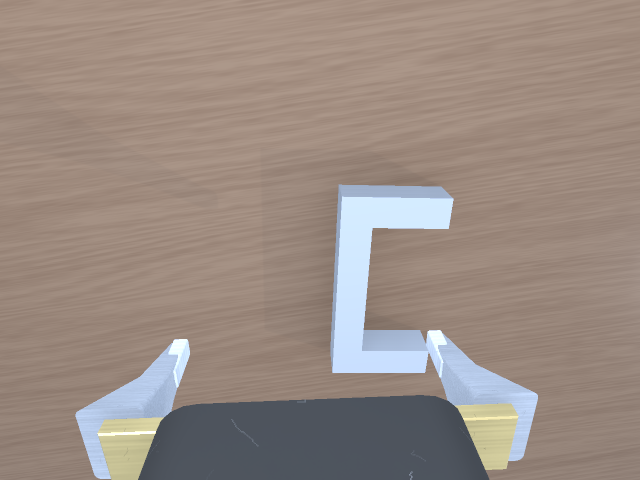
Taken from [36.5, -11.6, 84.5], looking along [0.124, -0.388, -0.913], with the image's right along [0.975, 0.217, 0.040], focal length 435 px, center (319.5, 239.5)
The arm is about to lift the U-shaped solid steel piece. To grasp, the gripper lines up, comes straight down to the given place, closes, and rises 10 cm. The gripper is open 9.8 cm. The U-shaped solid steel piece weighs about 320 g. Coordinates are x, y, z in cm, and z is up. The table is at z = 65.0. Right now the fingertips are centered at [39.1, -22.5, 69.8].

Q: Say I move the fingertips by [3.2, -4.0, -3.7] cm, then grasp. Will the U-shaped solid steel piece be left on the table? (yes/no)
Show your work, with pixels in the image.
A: Open fingertips: [259, 371] and [441, 364]
Their height above the table: 1.0 cm
Way in: clear.
The fingers overlap it by 0.7 cm from their tips.
They only catch its edge, so the first finger pushes it aside.
Answer: yes
